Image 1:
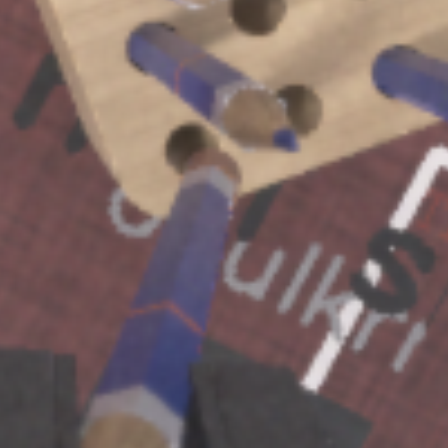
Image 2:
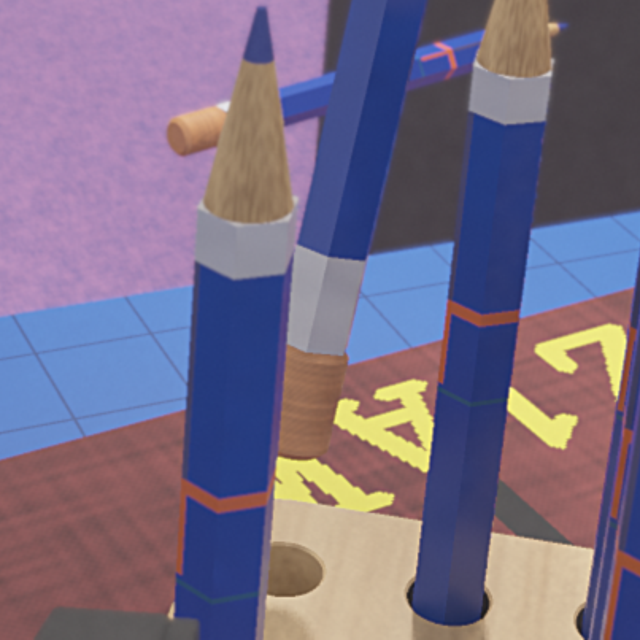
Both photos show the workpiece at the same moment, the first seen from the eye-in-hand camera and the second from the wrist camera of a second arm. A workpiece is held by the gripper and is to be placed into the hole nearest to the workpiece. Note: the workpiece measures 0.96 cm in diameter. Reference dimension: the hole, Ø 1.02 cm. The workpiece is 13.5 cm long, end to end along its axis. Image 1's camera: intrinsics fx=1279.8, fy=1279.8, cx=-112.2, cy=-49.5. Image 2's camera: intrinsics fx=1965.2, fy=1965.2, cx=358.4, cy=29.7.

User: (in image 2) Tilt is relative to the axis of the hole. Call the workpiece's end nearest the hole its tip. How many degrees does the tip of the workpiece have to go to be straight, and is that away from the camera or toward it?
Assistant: 15°, away from the camera
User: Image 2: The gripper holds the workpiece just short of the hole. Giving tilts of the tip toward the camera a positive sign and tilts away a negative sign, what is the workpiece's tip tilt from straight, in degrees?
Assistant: +15°
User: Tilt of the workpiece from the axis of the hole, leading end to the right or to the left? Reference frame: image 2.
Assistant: left
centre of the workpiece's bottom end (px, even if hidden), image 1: x=213, y=174
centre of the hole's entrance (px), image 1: x=192, y=149
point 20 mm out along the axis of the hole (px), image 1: x=217, y=174
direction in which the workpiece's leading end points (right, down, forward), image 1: [0.31, -0.05, 0.95]
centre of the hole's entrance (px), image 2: x=282, y=568
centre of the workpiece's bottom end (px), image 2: x=287, y=448
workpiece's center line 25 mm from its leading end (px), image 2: x=333, y=249
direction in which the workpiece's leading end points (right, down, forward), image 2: [-0.22, 0.97, 0.12]
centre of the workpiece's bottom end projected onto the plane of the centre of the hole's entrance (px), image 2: x=277, y=566
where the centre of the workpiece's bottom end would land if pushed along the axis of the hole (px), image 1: x=192, y=153
